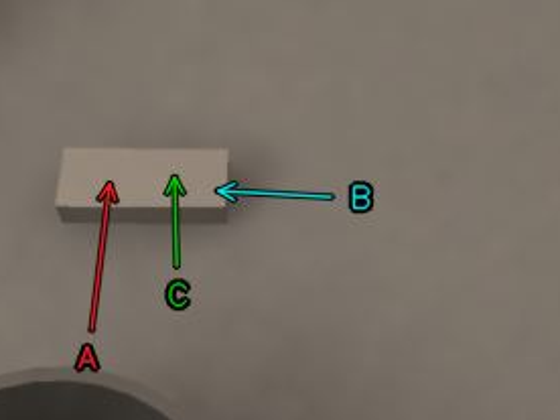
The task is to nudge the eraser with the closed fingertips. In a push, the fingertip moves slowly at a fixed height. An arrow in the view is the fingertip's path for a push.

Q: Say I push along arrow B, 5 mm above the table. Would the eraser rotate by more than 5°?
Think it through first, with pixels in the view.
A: The push goes from (331, 197) to (218, 190).
In the view, it goes mostly left.
The center of mass is at (145, 186).
The push's line passes through the center of mass.
Pushing left, through the center of mass, slides it with almost no turn.
Answer: No.
